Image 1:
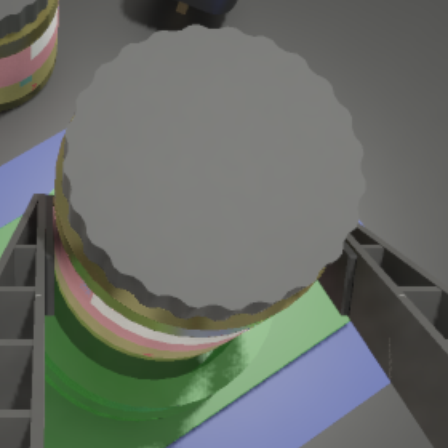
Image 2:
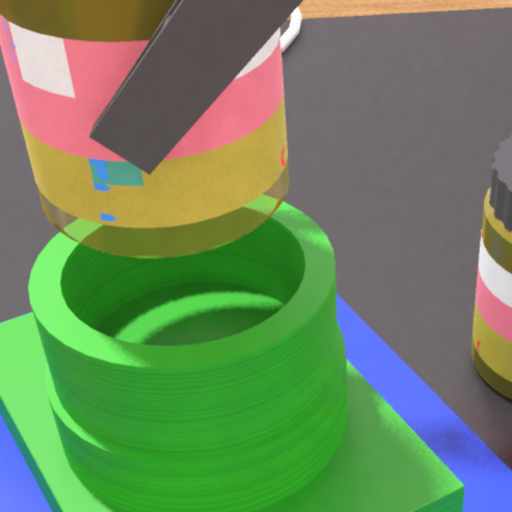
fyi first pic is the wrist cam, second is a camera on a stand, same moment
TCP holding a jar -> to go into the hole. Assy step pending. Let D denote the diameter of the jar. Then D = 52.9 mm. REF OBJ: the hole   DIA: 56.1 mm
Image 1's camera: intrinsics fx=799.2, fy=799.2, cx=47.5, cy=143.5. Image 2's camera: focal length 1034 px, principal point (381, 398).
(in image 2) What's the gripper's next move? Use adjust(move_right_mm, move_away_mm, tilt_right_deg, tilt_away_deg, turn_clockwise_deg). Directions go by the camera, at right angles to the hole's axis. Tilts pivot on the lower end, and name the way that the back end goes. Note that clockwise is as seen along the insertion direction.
adjust(1.0, -0.2, 0, 0, 0)
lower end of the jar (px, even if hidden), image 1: (158, 252)
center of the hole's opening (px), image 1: (148, 272)
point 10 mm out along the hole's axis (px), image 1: (153, 264)
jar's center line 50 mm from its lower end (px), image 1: (193, 192)
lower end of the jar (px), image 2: (168, 192)
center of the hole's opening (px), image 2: (184, 267)
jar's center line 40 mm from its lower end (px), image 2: (140, 12)
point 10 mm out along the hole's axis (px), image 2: (178, 231)
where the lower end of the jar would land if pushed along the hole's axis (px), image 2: (179, 267)
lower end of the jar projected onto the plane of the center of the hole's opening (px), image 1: (148, 268)
